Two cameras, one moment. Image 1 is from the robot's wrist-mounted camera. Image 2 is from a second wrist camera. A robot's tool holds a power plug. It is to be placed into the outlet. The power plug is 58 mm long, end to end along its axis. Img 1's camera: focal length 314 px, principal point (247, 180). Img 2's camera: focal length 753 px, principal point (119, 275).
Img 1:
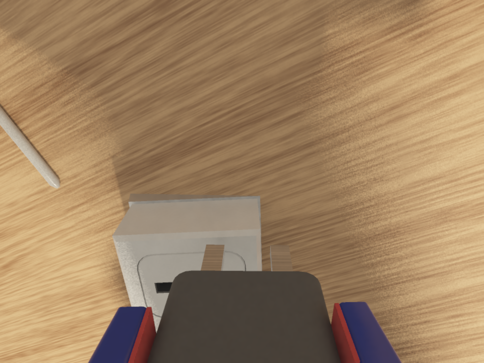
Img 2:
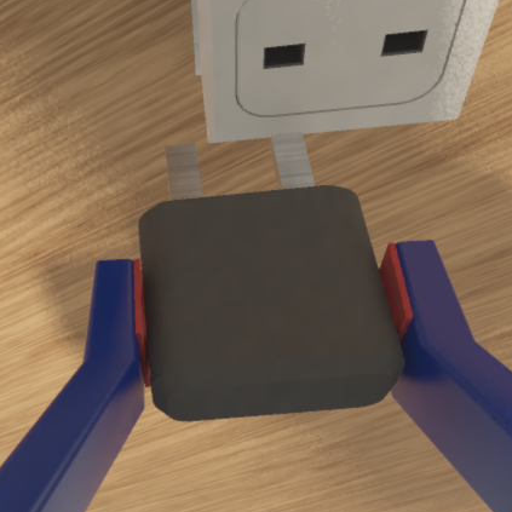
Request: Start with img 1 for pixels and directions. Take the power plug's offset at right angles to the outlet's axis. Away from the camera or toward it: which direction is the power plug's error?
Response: Toward the camera.

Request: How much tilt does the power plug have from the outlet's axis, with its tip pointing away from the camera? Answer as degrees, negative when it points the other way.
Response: -1

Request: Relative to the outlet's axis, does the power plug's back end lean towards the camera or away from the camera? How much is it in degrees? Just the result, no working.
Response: 1 deg away

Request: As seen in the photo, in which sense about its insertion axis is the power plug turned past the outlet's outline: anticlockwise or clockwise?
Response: clockwise

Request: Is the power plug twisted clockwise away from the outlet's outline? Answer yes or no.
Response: Yes

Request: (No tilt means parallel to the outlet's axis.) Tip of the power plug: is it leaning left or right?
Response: Right.

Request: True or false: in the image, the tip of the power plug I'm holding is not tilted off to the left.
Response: True
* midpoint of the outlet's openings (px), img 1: (194, 286)
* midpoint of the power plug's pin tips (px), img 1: (247, 248)
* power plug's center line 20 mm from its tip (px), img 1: (246, 292)
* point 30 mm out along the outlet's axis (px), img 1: (180, 360)
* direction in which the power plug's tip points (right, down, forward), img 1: [0.02, -0.44, 0.90]
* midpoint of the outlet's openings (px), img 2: (343, 50)
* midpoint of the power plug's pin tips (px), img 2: (232, 143)
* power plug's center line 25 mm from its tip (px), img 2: (249, 240)
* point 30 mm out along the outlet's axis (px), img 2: (374, 173)
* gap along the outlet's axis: 3.4 mm
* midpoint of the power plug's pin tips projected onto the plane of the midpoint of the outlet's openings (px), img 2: (230, 131)
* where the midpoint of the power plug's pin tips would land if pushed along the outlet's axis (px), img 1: (247, 242)

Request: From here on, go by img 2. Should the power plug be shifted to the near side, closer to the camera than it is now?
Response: Yes
